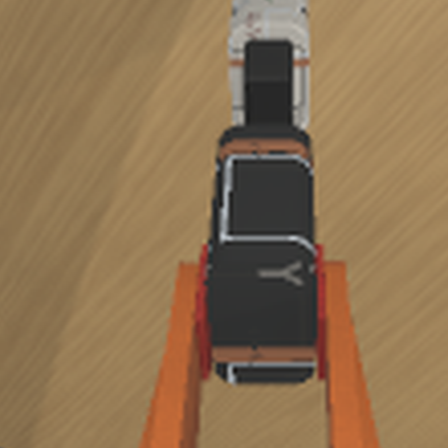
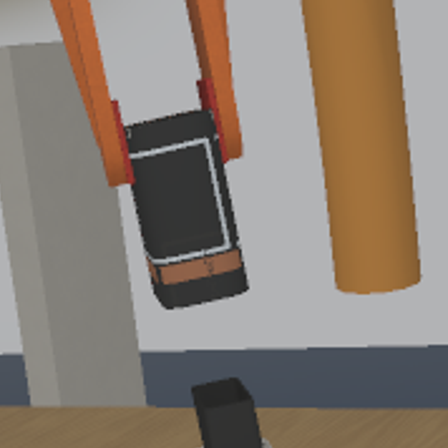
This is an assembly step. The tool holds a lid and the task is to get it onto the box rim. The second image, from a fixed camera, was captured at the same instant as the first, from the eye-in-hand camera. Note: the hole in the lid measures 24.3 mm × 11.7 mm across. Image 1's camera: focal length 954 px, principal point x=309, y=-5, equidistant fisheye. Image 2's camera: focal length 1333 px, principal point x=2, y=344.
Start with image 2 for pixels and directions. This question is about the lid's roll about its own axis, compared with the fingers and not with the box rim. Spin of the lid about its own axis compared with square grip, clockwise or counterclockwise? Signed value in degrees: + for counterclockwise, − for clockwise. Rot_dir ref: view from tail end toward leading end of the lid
0
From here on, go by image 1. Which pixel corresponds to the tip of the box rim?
x=268, y=121
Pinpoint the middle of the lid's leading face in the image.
x=266, y=187
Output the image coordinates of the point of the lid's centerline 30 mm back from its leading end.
x=263, y=306
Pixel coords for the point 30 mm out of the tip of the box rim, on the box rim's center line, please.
x=265, y=220
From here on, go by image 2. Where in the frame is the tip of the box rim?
x=220, y=392
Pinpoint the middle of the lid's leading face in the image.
x=199, y=291
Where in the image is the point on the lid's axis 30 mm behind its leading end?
x=168, y=141
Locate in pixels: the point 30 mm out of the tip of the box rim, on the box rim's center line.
x=190, y=246
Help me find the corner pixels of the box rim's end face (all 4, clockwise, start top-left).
x=190, y=386, x=236, y=376, x=254, y=399, x=203, y=410
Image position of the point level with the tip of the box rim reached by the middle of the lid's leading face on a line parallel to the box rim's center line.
x=220, y=392
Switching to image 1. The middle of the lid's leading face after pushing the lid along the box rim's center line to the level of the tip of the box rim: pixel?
x=268, y=121
